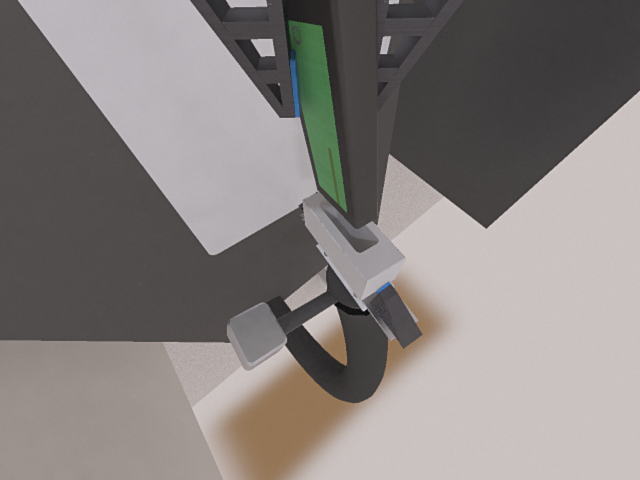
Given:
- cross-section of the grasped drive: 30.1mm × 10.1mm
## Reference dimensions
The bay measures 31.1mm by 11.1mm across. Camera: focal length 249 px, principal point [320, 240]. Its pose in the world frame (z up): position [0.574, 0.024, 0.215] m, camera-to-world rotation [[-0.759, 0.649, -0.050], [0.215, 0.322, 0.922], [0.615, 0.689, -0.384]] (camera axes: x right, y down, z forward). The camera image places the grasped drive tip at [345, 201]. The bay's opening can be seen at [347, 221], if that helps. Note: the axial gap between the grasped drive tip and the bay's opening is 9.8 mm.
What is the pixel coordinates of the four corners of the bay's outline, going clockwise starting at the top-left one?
[317, 203], [337, 193], [380, 241], [358, 254]
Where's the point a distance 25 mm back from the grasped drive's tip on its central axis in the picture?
[337, 144]
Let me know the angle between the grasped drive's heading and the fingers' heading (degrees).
11
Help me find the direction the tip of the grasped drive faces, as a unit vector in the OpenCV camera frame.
[0.18, 0.62, 0.76]
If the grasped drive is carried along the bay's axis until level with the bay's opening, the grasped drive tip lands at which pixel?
[343, 217]
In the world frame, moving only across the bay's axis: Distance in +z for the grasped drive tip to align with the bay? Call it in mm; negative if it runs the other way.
2.7
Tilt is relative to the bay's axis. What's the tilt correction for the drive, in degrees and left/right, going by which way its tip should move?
10° left
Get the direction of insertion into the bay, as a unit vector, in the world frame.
[0.29, 0.95, 0.06]
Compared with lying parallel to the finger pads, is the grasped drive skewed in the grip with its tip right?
yes
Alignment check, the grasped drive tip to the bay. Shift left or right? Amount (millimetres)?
1.8 mm right
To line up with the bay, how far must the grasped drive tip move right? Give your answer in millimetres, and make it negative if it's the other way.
1.8
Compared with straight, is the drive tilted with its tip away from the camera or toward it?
It's tilted with its tip toward the camera.
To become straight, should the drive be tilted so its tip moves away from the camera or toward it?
It should be tilted so its tip moves away from the camera.
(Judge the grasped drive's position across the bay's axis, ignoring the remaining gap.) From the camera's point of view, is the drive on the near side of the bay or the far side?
The far side.
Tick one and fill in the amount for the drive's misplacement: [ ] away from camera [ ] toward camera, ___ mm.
Away from camera, 2.1 mm
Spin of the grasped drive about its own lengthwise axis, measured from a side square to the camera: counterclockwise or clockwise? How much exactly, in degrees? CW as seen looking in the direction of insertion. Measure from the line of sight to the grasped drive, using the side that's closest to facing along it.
28° counterclockwise
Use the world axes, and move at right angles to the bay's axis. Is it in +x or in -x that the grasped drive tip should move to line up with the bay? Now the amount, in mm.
0.2 mm +x
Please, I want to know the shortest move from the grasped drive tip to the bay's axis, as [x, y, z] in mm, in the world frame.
[0.2, -0.2, 2.7]
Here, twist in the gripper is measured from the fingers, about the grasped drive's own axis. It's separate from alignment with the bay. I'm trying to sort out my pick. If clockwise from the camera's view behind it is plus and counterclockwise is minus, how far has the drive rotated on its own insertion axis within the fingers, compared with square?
-30°
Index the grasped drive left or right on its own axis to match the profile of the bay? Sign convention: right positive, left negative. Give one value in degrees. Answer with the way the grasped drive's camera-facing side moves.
1
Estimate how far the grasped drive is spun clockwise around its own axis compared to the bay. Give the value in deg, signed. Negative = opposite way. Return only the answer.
1
